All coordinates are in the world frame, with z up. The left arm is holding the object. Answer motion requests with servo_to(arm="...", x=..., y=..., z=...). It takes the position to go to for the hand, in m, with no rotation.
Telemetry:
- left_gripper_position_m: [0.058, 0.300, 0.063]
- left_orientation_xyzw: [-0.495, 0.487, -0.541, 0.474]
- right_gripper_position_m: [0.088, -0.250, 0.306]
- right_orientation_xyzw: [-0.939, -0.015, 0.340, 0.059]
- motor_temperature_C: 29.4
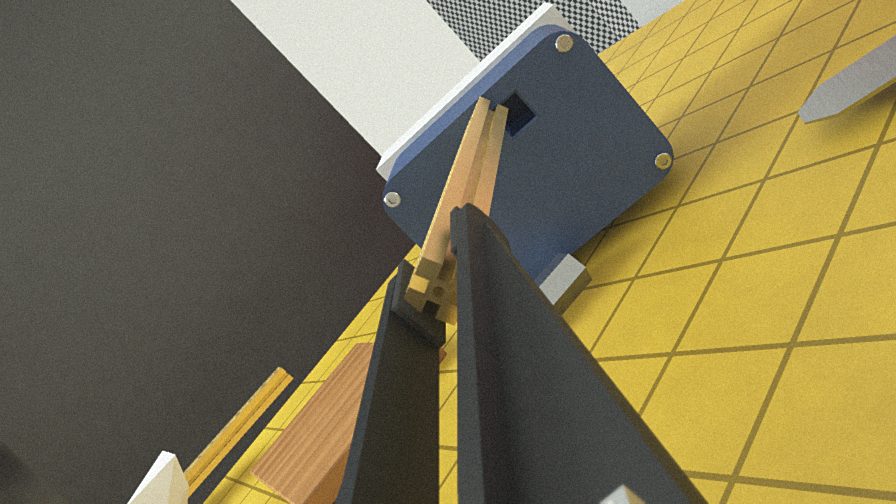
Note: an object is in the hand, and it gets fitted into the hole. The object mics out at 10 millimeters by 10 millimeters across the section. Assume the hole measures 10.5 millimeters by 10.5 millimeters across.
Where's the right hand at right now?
[0.088, -0.250, 0.306]

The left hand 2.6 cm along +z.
servo_to(arm="left", x=0.058, y=0.300, z=0.089)
